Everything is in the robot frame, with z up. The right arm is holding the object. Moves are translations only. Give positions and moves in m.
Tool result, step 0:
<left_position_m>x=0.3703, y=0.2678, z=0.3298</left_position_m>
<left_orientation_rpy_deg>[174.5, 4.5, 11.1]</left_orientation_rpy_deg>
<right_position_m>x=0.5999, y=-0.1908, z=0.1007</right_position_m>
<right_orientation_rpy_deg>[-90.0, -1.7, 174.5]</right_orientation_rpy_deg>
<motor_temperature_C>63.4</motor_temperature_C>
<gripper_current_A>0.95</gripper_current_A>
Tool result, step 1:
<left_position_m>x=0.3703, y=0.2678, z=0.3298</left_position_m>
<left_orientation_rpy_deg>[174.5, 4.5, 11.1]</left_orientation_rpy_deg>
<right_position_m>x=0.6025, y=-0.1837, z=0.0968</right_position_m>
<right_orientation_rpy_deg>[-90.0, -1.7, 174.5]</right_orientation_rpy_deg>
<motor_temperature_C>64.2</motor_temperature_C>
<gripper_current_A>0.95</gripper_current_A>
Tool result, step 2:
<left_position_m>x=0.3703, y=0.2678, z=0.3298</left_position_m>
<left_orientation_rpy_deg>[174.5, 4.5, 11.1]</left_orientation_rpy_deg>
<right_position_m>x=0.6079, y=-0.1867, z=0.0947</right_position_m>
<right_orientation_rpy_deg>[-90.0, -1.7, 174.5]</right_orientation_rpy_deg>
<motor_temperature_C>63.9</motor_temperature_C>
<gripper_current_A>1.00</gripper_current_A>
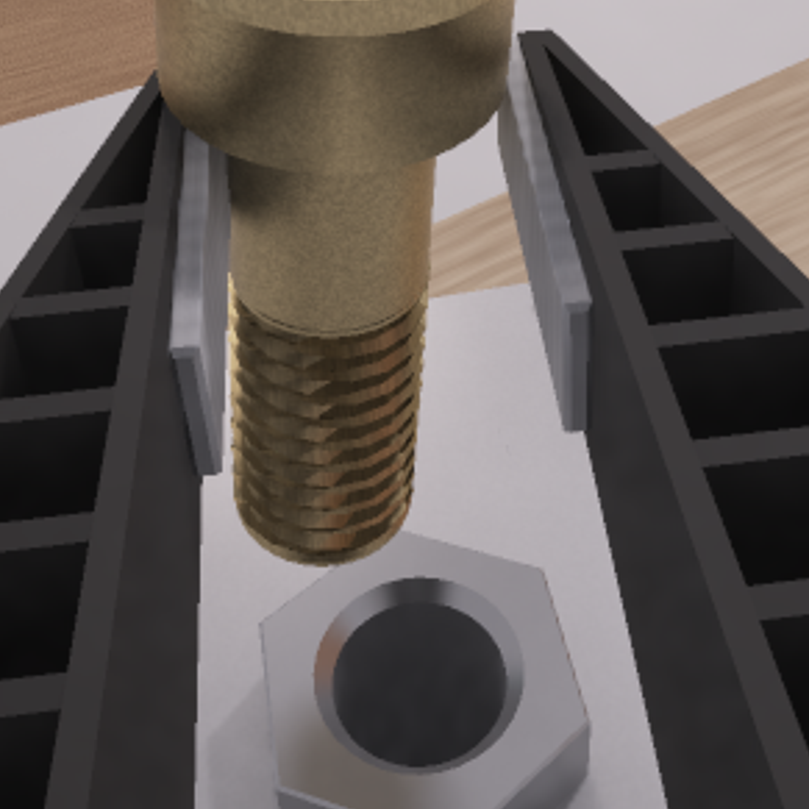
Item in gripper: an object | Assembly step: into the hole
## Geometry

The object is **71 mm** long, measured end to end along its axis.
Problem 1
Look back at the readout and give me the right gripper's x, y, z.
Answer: x=0.6079, y=-0.1867, z=0.0947

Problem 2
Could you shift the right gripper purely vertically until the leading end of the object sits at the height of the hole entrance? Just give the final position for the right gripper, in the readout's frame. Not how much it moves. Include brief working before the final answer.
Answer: Now at x=0.6079, y=-0.1867, z=0.0947
Move by x=0.0000, y=0.0000, z=-0.0253
x: 0.6079 + 0.0000 = 0.6079
y: -0.1867 + 0.0000 = -0.1867
z: 0.0947 - 0.0253 = 0.0694
So: x=0.6079, y=-0.1867, z=0.0694

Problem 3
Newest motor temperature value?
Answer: 63.9 C

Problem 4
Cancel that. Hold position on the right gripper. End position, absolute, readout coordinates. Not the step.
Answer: x=0.6079, y=-0.1867, z=0.0947
